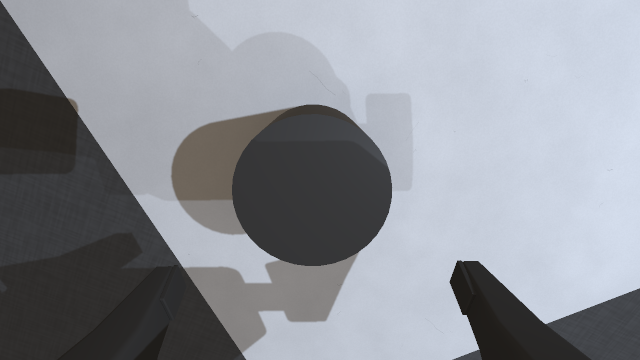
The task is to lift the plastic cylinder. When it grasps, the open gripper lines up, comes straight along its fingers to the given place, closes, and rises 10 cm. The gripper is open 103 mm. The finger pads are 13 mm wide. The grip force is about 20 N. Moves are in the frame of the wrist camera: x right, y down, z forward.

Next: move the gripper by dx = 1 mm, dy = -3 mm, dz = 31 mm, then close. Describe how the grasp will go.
The fingers miss it, and close on air.
